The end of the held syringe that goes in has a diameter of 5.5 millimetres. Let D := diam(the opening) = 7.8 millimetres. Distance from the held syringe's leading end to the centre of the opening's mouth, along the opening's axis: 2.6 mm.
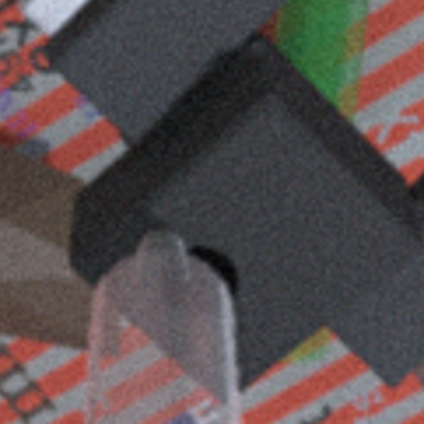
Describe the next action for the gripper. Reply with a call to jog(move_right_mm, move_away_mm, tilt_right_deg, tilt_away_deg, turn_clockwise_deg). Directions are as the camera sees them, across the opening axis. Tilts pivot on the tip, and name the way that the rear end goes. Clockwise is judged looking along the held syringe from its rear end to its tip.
jog(3.5, 4.7, 0, 0, 0)
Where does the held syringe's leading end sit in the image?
(161, 251)
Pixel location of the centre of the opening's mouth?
(199, 281)
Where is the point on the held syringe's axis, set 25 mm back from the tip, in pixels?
(161, 397)
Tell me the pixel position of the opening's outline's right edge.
(239, 280)
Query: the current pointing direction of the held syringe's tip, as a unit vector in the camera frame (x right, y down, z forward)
[0.00, -0.45, 0.89]
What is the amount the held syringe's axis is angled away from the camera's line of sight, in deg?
28°
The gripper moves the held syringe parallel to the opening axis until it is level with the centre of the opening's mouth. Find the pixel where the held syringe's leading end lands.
(161, 238)
